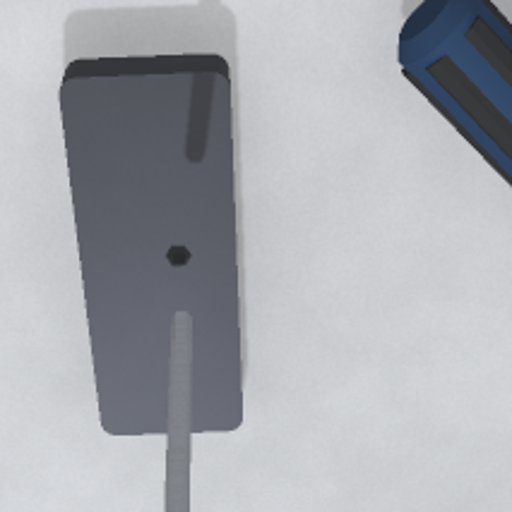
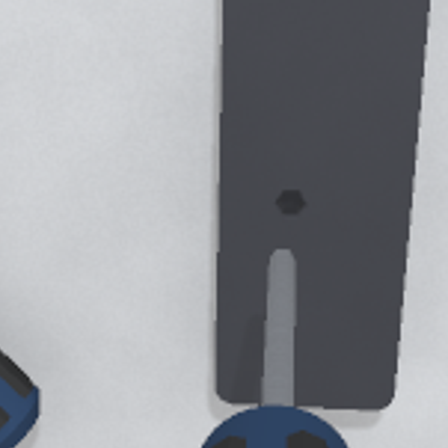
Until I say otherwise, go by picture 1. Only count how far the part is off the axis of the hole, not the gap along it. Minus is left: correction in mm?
-1 mm
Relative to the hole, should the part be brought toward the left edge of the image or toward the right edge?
It should be brought toward the left edge.
